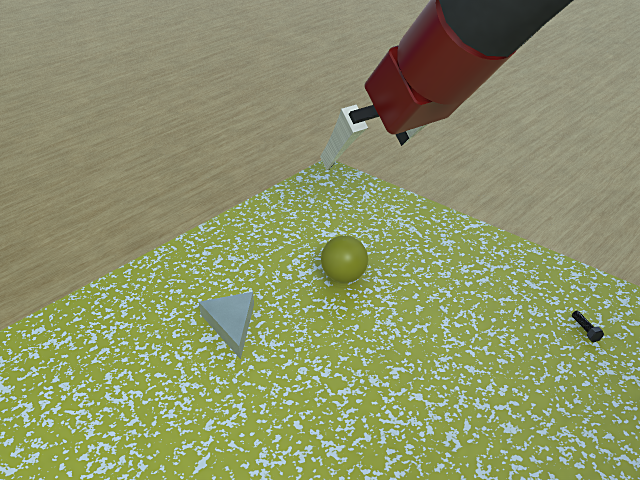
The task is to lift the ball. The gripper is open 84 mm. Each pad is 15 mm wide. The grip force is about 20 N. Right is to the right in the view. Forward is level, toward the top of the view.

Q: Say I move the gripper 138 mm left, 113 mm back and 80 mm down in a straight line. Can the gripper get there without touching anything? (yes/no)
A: yes
